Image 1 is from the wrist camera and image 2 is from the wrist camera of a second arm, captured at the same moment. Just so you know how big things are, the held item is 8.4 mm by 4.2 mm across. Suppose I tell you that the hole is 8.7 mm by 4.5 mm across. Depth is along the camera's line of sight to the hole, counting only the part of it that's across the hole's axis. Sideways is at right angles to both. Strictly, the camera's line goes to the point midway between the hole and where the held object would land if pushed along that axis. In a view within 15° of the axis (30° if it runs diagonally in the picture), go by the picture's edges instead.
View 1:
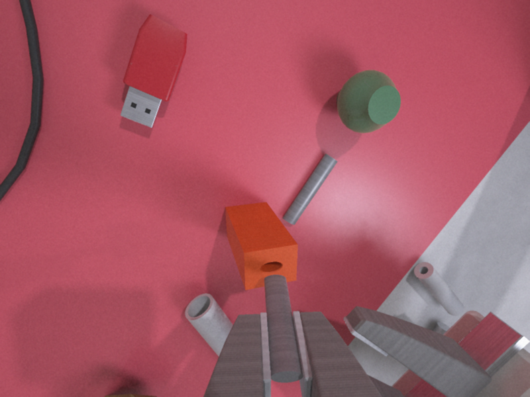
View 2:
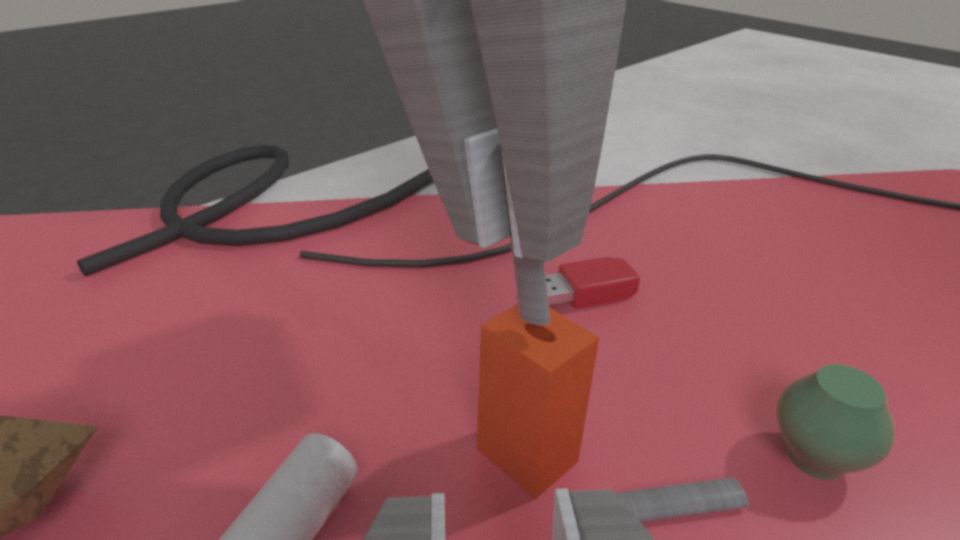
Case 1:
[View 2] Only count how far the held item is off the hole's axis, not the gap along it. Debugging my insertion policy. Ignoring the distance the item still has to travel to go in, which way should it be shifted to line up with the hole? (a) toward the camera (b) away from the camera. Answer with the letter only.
b

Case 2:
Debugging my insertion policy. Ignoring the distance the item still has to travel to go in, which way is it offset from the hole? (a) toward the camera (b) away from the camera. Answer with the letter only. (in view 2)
a

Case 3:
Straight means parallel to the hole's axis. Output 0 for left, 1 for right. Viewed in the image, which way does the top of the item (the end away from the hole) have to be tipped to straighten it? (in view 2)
1

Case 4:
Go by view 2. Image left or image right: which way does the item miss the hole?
Image left

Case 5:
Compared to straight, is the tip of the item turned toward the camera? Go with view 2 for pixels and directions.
Yes

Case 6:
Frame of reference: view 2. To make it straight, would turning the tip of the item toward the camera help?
No

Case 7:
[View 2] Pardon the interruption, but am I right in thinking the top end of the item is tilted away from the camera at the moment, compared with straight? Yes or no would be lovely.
Yes
